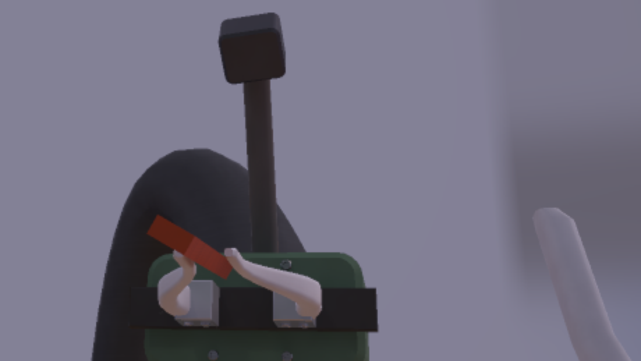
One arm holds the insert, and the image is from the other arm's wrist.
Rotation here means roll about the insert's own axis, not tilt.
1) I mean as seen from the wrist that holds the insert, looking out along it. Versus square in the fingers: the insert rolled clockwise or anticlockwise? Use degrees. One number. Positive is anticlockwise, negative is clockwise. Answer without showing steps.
+30
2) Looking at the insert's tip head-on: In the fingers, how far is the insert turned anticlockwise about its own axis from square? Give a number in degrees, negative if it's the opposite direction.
-30
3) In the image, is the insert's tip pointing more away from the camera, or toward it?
Toward
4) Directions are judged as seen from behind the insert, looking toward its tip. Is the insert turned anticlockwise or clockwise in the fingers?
Anticlockwise
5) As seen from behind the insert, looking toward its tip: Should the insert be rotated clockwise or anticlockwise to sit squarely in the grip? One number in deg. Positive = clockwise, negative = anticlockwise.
+30
